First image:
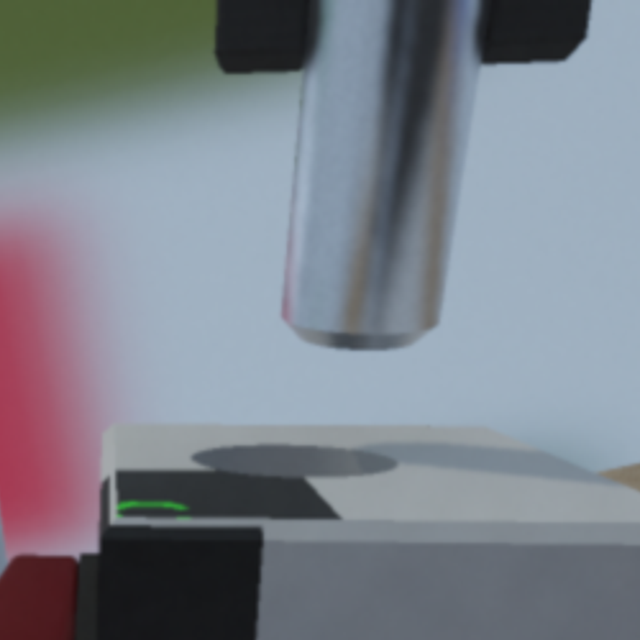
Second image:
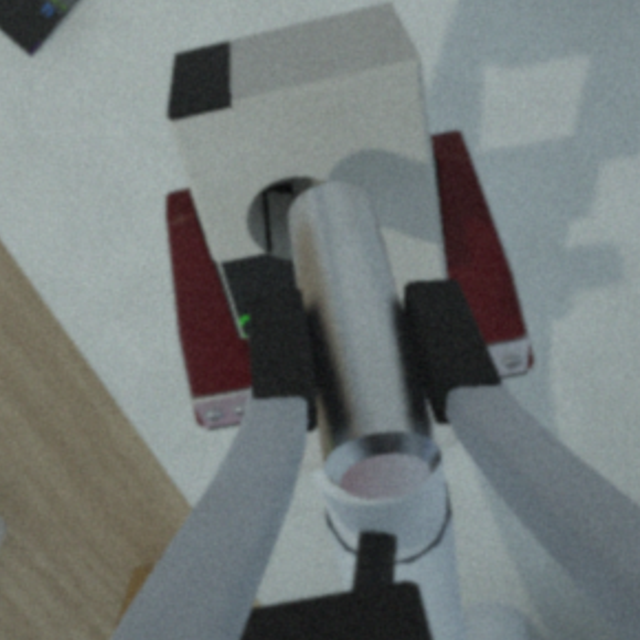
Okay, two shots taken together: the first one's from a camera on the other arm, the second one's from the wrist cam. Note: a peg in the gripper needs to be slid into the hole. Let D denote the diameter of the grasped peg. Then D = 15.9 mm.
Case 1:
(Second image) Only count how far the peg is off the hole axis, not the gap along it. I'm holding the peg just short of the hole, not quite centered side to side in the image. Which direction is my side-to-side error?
Rightward.
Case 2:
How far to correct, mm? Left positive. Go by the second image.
7 mm
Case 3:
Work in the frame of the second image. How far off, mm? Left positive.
-7 mm
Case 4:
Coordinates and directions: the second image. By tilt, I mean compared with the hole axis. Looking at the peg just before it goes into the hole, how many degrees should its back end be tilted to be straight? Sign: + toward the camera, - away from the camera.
+9°
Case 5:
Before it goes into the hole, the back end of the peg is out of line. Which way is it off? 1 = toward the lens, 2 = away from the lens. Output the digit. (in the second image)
2
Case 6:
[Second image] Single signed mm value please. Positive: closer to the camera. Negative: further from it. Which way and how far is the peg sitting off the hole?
9
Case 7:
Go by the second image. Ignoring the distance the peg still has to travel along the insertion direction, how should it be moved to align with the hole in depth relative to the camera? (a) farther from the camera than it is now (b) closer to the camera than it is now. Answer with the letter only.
a
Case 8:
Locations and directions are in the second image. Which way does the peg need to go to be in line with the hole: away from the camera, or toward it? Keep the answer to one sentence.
It needs to go away from the camera.
